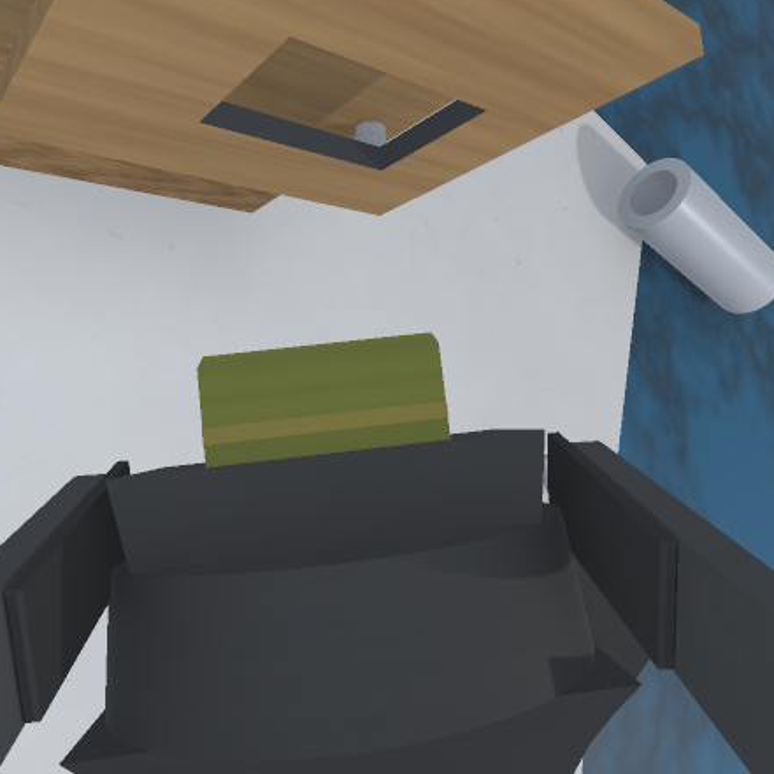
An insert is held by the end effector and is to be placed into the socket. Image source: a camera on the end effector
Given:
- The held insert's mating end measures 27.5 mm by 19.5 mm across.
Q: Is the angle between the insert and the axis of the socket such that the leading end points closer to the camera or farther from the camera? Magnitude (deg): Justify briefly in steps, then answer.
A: If it were straight, the insert would be seen about 81° from end-on
It's seen about 84° from end-on
Its rear end leans 84 - 81 = 3° farther from the camera, so its leading end points closer to the camera
So: Closer, 3°

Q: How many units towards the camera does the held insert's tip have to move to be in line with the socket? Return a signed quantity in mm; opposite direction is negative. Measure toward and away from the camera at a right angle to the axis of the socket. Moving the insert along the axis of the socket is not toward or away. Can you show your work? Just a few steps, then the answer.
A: Leading end at (320, 352), socket at (344, 116)
Gap along the axis ≈ 28.3 mm
Pushed straight in, it lands at (308, 143)
Its miss has a component of 25.2 px farther from the camera
Scale that way ≈ 3.64 px/mm
Offset = 25.2 / 3.64 = 6.9 mm
So: +6.9

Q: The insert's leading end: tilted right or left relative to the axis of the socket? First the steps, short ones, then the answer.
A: Leading end at (320, 352)
30 mm back along its center line: (345, 594)
If it were straight, that would be at (333, 598)
The difference has a component of 11.9 px right
At about 8.25 px/mm, that's 11.9 / 8.25 = 1.4 mm
Its rear end leans asin(1.4 / 30) = 3° that way, so its leading end points left
So: Left

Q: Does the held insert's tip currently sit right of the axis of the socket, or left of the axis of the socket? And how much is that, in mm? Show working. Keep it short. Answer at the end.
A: Leading end at (320, 352), socket at (344, 116)
Gap along the axis ≈ 28.3 mm
Pushed straight in, it lands at (308, 143)
Its miss has a component of 37.8 px left
Scale that way ≈ 7.79 px/mm
Offset = 37.8 / 7.79 = 4.9 mm
So: Left, 4.9 mm

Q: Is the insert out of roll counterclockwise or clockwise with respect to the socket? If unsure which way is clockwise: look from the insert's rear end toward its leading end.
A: Counterclockwise

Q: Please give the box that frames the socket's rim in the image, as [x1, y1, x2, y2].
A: [198, 36, 486, 170]

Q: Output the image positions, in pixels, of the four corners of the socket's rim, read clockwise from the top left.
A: (198, 122), (289, 36), (486, 110), (381, 170)

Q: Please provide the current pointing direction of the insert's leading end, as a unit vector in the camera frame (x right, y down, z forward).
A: [-0.11, -0.99, 0.10]
